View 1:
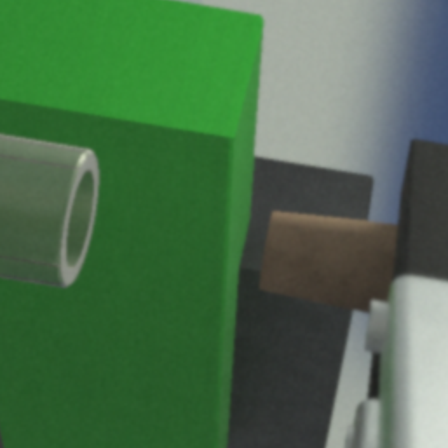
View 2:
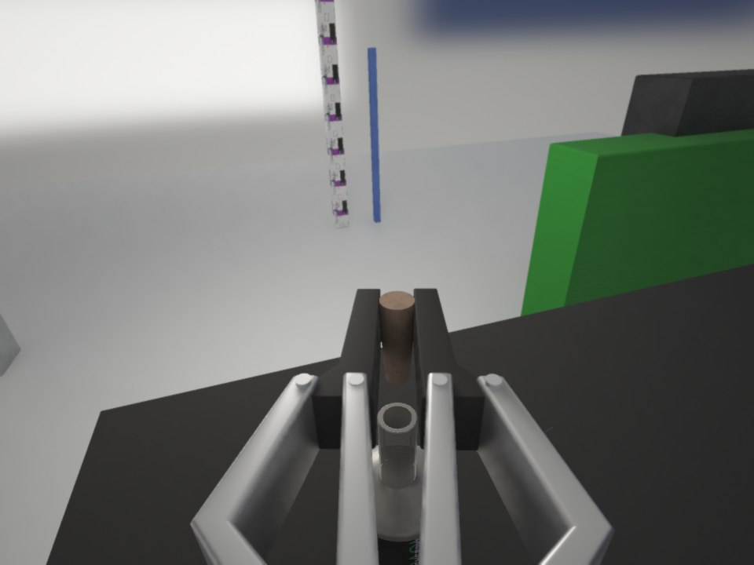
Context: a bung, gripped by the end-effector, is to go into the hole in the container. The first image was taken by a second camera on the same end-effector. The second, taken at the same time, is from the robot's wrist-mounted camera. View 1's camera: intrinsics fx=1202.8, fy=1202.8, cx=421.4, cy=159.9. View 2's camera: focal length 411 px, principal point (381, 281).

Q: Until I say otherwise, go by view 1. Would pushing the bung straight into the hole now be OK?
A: Yes. It's lined up and straight, so guide it straight in.
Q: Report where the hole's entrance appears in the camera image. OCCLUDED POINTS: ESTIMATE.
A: (80, 218)
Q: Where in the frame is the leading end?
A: (266, 250)
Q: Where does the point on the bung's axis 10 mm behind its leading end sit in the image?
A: (339, 262)
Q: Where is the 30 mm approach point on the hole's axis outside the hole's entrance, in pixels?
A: (302, 254)
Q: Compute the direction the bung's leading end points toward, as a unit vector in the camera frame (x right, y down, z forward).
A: [-0.98, -0.17, -0.06]
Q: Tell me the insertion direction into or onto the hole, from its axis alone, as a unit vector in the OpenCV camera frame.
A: [-0.98, -0.17, -0.06]
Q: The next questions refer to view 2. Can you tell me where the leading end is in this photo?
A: (397, 375)
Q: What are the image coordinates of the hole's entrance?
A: (397, 417)
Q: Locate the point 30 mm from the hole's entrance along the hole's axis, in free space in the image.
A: (397, 366)
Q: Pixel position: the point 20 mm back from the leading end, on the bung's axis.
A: (397, 338)
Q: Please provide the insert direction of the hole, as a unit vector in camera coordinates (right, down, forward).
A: [0.02, 0.87, 0.49]
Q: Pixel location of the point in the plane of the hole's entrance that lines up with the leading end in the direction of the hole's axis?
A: (397, 417)
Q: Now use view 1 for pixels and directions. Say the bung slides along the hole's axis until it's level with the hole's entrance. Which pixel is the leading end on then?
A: (80, 220)
